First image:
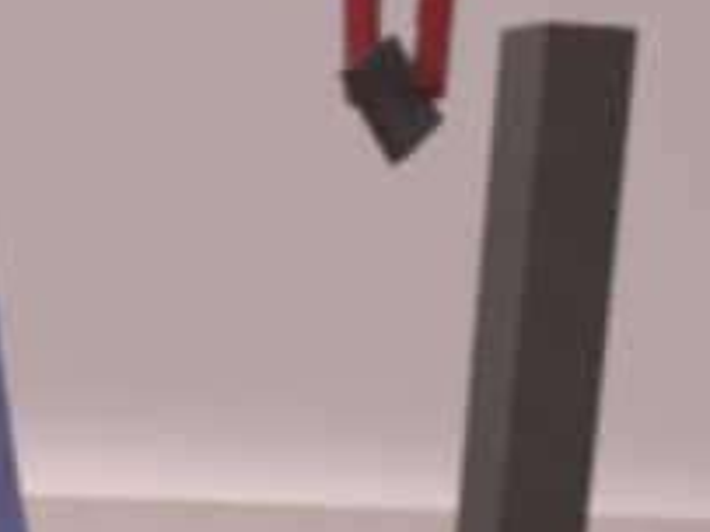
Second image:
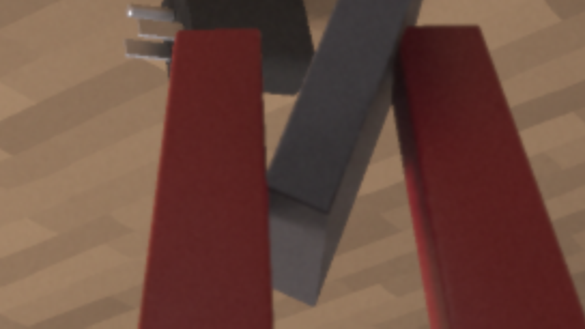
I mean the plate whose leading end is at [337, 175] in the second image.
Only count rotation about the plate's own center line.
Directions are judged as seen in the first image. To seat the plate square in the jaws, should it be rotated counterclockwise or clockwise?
Clockwise
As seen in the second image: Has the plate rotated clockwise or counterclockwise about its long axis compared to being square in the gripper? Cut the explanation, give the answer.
Clockwise
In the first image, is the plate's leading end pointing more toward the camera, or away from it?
Toward
